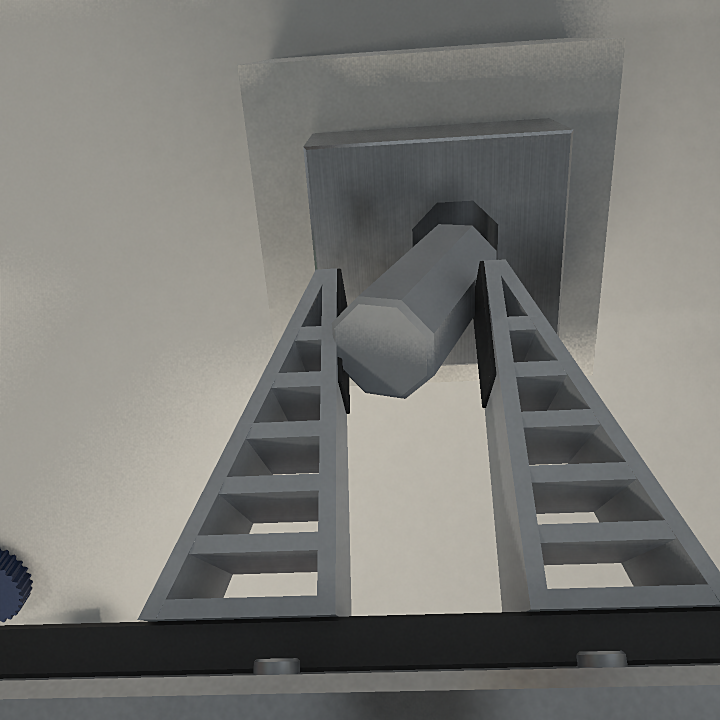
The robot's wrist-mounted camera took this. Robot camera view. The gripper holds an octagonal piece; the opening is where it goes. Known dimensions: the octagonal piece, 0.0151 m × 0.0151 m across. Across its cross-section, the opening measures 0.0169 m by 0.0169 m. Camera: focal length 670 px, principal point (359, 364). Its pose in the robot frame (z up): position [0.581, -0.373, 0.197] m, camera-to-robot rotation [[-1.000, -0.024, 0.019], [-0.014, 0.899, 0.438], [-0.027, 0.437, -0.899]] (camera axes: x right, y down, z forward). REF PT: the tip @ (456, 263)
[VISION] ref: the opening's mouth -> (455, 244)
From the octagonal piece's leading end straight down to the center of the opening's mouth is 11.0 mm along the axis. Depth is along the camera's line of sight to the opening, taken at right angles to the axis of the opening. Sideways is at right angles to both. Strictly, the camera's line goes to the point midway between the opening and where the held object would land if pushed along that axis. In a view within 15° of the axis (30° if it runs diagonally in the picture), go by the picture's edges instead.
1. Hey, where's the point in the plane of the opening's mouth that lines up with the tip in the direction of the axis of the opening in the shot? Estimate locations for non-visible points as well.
(451, 247)

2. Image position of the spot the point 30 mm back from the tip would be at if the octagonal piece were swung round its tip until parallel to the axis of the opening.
(478, 326)

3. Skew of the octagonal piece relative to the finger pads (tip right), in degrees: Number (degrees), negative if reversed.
+22

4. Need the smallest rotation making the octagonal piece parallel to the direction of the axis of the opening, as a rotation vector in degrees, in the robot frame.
[2, -21, 0]

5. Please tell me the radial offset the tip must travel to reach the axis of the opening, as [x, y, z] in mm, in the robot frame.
[-0.8, -0.6, 0.0]

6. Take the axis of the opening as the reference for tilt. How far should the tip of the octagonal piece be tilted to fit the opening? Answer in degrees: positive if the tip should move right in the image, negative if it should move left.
-21°

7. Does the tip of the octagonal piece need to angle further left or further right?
Further left

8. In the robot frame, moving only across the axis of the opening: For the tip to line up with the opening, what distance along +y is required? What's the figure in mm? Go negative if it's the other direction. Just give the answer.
-1
